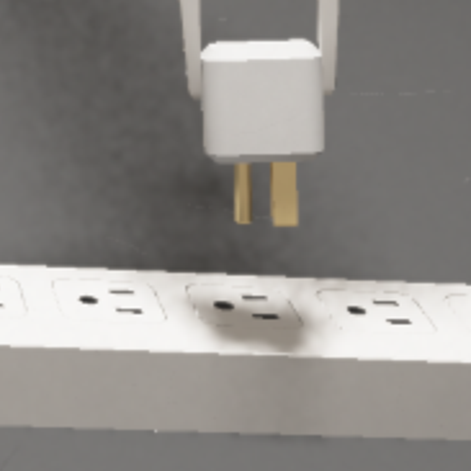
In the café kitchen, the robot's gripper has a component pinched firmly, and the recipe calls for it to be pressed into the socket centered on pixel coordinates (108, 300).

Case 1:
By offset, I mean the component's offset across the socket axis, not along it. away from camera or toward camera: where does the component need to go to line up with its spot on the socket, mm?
away from camera, 17.2 mm
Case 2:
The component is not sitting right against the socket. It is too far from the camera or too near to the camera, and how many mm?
Too near to the camera, by 17.2 mm.
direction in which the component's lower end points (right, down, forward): [0.04, 1.00, 0.07]
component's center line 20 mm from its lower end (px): [263, 150]
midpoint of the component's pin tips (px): [265, 221]
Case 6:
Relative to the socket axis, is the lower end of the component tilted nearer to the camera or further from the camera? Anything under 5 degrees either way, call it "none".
nearer
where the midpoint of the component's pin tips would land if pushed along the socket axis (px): [247, 347]
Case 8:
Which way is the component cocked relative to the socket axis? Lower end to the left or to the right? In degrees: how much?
9 degrees right
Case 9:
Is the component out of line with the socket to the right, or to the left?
right
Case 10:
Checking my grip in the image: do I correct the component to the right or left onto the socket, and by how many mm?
Left, 41.1 mm
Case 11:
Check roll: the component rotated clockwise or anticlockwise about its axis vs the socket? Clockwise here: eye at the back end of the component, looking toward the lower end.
clockwise
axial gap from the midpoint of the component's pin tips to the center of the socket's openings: 38.3 mm
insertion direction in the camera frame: [-0.10, 0.96, 0.27]
